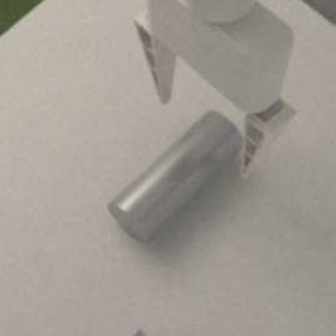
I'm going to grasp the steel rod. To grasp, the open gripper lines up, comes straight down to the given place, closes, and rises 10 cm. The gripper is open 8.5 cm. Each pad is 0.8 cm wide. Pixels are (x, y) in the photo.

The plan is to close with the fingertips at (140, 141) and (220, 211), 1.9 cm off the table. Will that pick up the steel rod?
Yes
